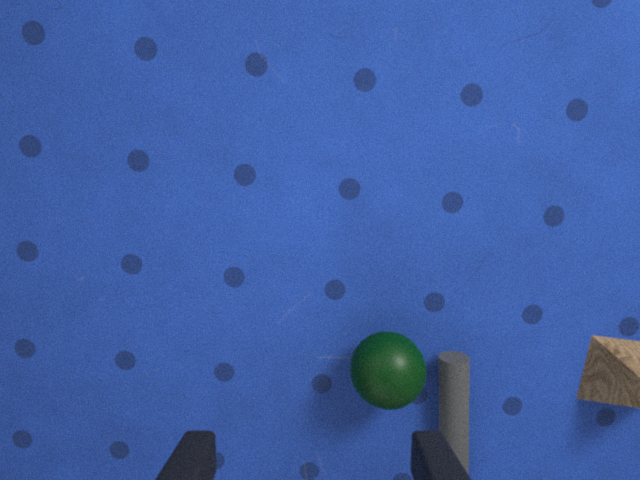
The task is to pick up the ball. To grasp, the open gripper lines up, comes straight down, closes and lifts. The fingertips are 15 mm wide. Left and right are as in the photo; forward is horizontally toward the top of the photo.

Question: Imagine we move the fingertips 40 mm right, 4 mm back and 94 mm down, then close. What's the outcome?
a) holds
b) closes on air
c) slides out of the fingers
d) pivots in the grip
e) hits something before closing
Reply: c
